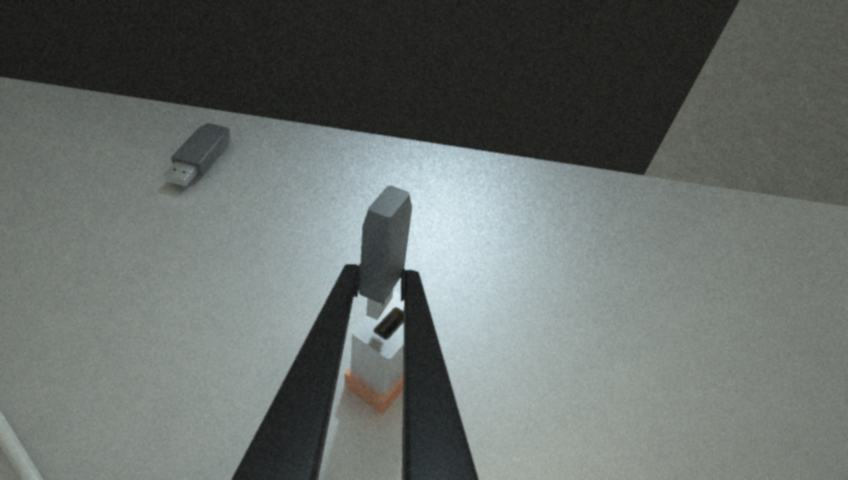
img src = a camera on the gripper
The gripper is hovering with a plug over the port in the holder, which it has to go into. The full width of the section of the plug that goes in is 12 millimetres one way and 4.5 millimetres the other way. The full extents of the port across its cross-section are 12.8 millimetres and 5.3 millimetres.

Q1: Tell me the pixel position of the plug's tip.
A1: (379, 306)
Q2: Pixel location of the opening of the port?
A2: (391, 323)
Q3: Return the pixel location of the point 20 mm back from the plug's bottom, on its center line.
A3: (383, 266)
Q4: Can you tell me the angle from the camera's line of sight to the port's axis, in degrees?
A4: 34
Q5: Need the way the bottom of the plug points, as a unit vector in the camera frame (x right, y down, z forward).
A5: [-0.12, 0.73, 0.67]
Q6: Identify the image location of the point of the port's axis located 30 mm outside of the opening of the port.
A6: (398, 271)
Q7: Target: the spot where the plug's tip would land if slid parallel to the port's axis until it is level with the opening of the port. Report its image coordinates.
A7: (377, 322)
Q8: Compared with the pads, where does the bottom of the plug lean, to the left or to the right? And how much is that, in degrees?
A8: 0°
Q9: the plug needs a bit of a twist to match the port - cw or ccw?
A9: cw
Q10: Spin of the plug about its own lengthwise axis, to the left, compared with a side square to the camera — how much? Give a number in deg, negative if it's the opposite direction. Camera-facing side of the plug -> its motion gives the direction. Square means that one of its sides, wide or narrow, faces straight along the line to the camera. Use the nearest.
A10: +23
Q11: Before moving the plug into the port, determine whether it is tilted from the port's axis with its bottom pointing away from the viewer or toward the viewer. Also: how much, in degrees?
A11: 5° toward
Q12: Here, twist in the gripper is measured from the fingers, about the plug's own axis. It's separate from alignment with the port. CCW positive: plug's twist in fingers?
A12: -23°
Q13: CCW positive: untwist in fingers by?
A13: +23°
